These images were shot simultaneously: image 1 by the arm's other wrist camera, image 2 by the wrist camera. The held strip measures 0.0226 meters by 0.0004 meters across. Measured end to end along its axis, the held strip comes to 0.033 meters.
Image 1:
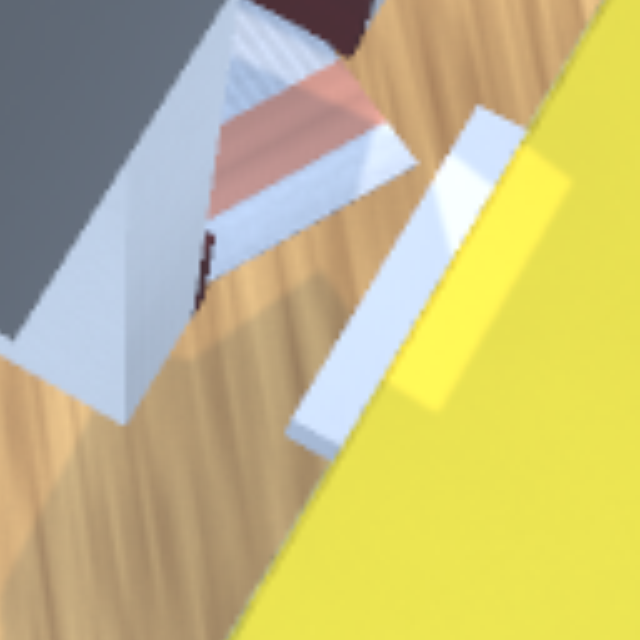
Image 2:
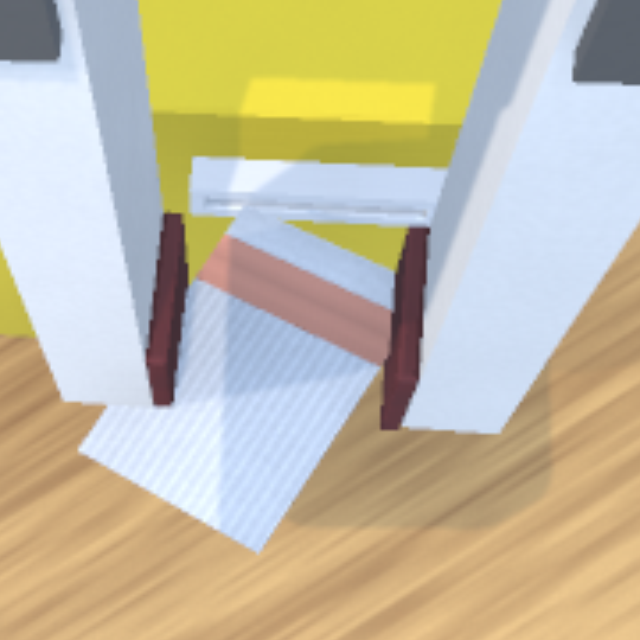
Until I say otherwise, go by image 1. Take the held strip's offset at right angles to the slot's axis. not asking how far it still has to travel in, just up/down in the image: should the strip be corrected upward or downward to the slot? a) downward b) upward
b

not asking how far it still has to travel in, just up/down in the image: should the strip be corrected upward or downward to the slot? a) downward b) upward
b

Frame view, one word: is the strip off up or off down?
down

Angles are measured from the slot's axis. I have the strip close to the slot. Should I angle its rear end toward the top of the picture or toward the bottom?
Bottom

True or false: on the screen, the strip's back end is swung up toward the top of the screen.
True

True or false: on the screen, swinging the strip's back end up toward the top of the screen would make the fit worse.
True

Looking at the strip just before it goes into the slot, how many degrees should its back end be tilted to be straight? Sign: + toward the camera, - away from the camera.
+10°

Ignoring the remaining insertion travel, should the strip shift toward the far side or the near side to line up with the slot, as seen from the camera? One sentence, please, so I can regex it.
It should shift toward the far side.

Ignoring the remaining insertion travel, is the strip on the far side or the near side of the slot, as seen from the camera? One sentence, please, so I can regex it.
It is on the near side.
